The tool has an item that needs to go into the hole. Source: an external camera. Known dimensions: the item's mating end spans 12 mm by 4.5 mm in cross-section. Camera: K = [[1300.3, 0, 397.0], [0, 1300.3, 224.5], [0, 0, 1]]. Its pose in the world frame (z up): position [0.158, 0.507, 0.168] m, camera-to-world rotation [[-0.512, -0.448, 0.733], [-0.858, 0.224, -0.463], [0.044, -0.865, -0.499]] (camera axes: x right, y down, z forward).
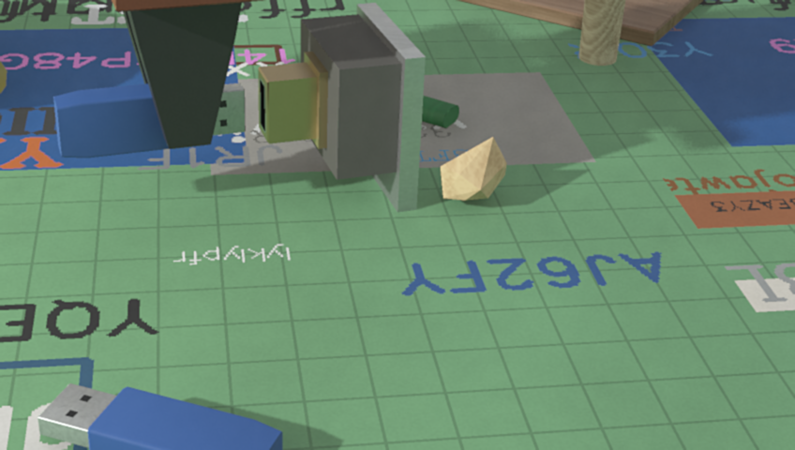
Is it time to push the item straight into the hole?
Yes. It's lined up and straight, so slide it straight in.
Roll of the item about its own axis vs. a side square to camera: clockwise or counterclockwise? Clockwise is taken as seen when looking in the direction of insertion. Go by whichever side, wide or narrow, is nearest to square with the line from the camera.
clockwise
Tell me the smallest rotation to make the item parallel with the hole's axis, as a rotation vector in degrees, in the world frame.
[0, 0, 0]
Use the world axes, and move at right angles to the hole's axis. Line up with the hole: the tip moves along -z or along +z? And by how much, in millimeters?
0 mm
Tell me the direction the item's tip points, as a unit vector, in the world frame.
[-0.20, -0.98, 0.00]
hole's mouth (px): (262, 105)
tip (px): (243, 107)
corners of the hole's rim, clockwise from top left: (259, 78), (265, 86), (265, 132), (260, 123)
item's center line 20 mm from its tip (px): (165, 115)
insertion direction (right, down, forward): [0.94, -0.13, 0.31]
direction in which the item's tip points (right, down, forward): [0.94, -0.13, 0.31]
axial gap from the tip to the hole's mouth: 5 mm
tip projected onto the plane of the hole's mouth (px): (262, 105)
